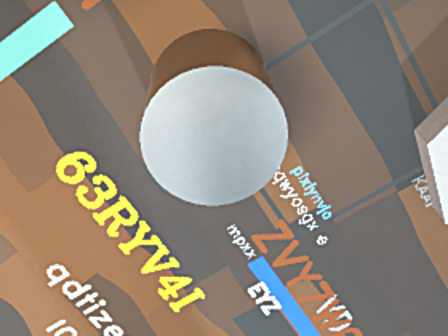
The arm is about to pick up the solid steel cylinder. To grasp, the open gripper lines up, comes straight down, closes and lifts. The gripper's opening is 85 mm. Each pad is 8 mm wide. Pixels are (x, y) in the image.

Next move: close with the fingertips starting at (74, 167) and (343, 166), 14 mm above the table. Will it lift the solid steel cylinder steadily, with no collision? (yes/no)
no
